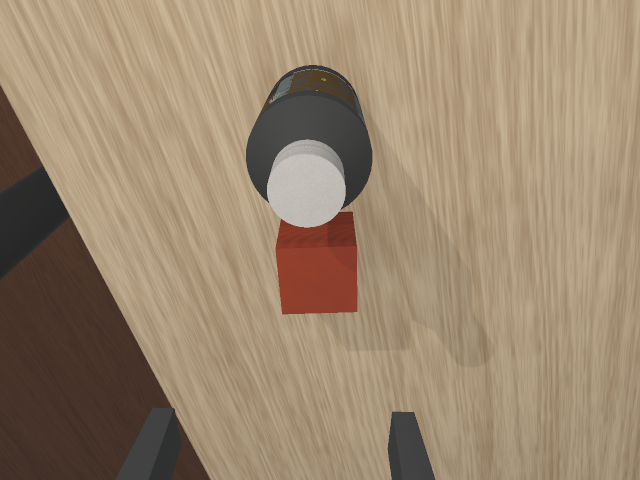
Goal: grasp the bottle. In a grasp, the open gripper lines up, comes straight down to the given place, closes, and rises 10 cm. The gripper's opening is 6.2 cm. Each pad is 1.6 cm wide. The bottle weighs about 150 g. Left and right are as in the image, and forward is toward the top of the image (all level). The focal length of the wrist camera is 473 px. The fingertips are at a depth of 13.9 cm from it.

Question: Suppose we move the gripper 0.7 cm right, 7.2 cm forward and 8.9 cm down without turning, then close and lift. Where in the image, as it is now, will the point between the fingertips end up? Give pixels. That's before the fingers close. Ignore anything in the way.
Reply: [312, 111]

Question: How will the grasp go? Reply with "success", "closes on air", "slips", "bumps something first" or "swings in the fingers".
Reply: slips

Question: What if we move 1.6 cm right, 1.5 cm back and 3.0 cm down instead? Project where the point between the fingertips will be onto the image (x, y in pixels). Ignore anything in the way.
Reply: [336, 390]

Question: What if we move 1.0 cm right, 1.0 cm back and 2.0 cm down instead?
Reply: [318, 401]

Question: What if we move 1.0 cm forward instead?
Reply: [282, 405]
